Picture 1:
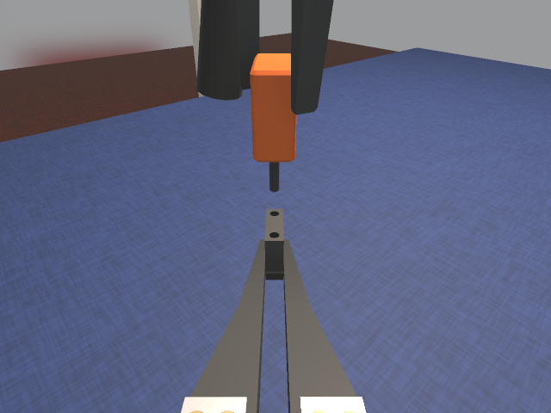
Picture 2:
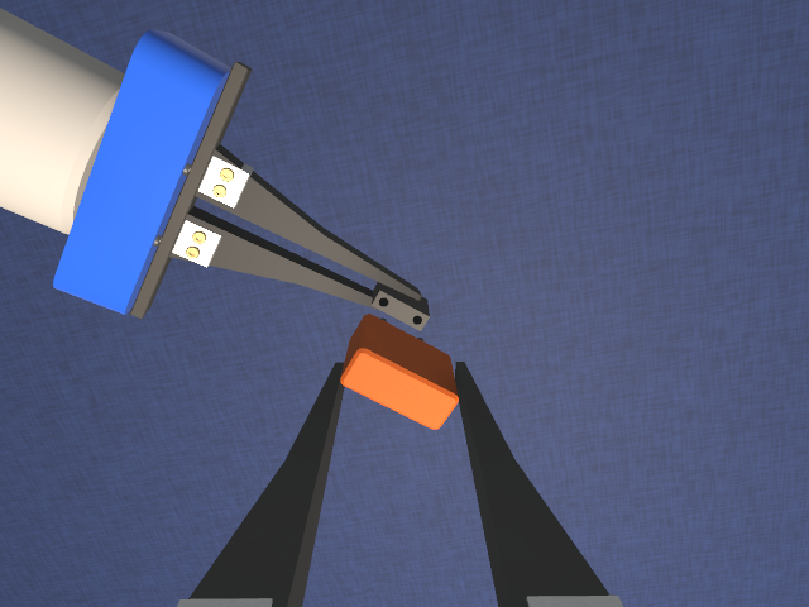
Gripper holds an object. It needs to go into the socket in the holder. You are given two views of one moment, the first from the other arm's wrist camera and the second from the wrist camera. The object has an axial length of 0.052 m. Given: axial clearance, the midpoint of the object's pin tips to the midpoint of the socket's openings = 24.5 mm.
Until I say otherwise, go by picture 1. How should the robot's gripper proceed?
It's lined up and straight, so slide it straight in.
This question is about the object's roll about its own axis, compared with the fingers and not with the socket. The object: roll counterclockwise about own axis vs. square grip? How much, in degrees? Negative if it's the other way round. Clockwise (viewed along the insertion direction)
-30
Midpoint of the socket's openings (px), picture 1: (274, 223)
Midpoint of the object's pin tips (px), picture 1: (274, 180)
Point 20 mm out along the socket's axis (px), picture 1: (274, 188)
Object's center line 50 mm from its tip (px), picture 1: (274, 66)
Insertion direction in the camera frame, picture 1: [0.00, 0.85, 0.52]
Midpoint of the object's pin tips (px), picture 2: (400, 331)
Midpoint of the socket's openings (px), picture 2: (400, 311)
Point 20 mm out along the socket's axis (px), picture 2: (400, 327)
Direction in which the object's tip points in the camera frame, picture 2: [0.00, -0.35, 0.94]
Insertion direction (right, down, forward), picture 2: [-0.01, -0.36, 0.93]
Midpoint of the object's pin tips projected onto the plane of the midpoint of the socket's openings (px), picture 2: (400, 311)
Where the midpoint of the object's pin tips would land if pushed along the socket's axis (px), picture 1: (274, 223)
